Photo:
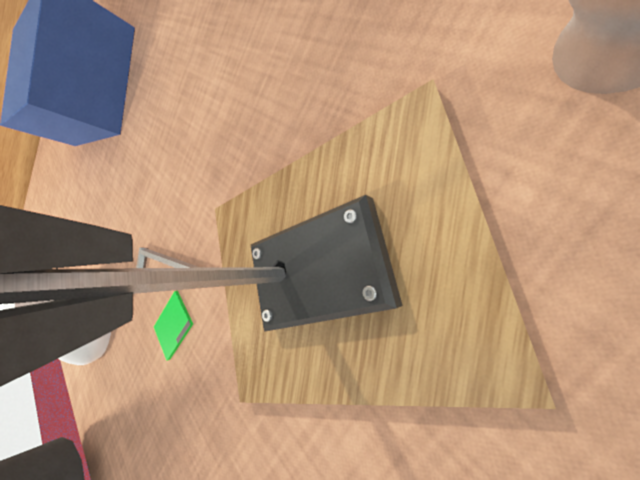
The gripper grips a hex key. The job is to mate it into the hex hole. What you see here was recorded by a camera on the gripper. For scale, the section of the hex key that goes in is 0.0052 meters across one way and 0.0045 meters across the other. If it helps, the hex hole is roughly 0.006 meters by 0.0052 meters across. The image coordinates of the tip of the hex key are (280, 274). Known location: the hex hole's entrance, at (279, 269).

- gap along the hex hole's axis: 0.8 mm
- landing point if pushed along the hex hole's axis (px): (281, 274)
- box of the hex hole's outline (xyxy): [273, 261, 285, 277]

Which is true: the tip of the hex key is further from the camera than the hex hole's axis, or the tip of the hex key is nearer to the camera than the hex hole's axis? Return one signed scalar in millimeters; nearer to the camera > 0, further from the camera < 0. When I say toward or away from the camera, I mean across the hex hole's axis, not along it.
+1.3

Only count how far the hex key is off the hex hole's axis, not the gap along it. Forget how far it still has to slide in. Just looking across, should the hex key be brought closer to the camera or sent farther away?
farther away
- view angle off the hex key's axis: 38°

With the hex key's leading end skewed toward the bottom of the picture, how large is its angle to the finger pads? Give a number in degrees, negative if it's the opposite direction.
+5
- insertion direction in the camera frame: [0.56, 0.07, 0.83]
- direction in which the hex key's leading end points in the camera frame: [0.50, 0.08, 0.86]

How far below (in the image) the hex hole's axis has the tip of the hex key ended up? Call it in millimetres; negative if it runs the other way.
+1.8

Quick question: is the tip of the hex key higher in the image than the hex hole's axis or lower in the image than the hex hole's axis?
lower

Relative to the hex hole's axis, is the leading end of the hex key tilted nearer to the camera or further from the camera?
further

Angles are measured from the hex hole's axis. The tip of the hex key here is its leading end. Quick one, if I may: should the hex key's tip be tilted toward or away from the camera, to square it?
Toward
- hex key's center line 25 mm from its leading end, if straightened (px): (218, 277)
